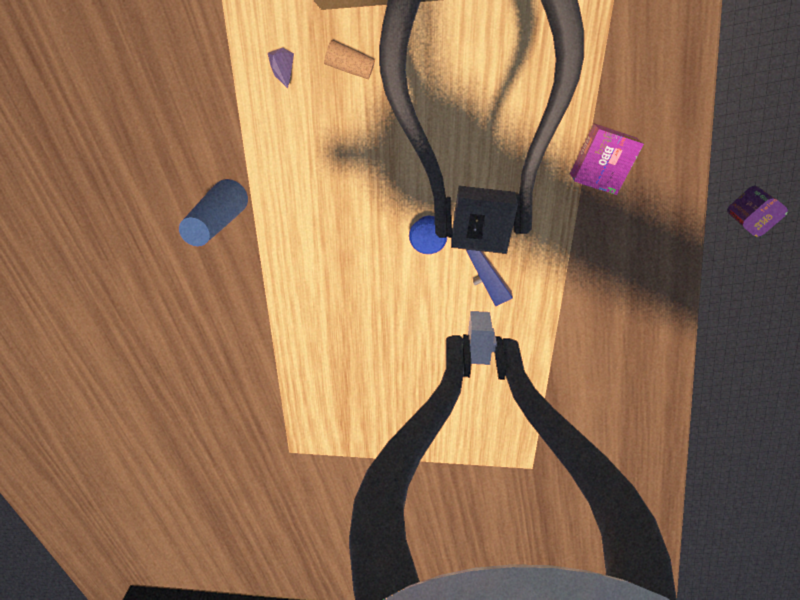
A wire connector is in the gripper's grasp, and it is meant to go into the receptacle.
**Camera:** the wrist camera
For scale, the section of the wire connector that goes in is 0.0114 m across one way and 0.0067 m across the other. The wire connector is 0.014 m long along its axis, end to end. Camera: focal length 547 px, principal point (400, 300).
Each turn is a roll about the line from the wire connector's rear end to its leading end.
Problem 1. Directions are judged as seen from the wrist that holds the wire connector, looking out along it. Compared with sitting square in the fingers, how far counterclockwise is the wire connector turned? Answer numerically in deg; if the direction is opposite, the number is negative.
0
